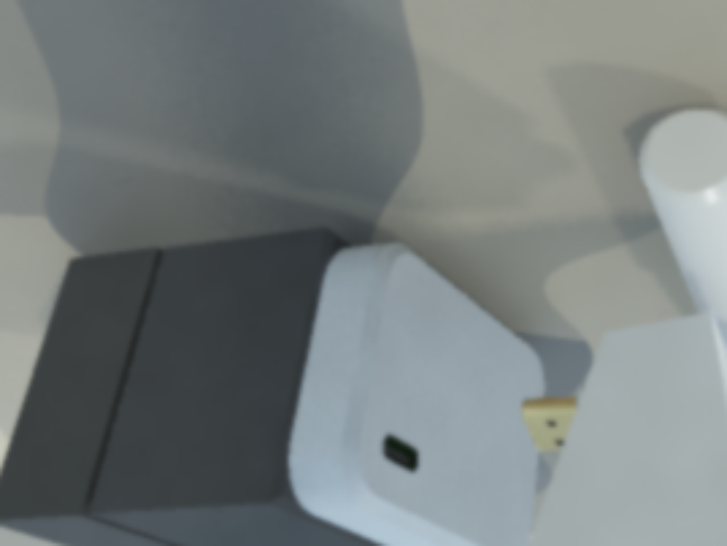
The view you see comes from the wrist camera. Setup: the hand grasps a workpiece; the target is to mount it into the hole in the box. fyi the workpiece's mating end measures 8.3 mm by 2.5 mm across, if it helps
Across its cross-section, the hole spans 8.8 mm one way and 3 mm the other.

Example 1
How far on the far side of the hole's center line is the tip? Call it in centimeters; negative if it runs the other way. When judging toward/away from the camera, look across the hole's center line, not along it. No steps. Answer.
0.0
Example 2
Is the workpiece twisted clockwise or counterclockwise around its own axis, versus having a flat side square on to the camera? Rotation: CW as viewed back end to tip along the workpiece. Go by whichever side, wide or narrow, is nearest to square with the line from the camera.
clockwise
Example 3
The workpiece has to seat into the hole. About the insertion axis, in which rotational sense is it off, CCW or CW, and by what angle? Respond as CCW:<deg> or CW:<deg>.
CW:18.4
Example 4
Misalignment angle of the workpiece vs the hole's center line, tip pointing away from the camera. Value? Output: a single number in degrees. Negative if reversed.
-5.9
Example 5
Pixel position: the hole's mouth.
(401, 453)
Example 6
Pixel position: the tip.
(530, 425)
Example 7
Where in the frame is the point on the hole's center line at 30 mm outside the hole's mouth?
(634, 437)
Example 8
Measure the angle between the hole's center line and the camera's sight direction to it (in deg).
59.2
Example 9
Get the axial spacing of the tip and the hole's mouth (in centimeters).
1.7
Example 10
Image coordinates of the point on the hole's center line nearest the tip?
(529, 444)
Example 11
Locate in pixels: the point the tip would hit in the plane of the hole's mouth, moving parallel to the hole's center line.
(403, 434)
